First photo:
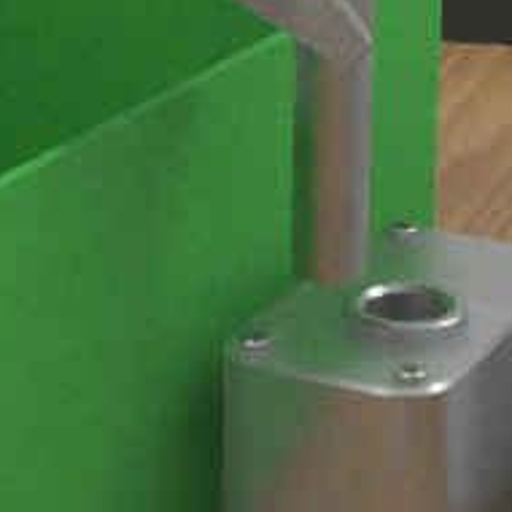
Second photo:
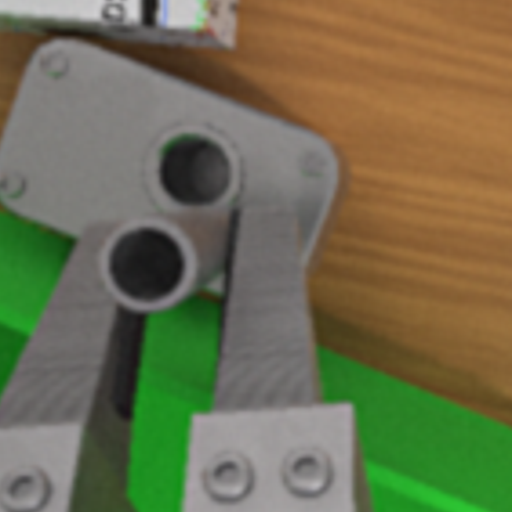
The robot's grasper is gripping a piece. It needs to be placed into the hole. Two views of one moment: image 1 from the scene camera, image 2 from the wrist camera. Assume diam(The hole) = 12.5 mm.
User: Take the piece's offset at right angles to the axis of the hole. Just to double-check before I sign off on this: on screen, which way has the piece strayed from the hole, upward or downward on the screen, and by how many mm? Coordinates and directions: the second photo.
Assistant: Downward, 10.8 mm

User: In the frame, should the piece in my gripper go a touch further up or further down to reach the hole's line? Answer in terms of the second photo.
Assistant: up

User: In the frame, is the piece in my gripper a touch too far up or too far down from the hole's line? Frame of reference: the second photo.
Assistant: down

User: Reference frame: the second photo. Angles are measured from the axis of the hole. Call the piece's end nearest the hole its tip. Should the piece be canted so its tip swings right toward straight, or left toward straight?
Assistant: Right

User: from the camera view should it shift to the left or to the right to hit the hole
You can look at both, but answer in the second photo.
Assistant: to the left
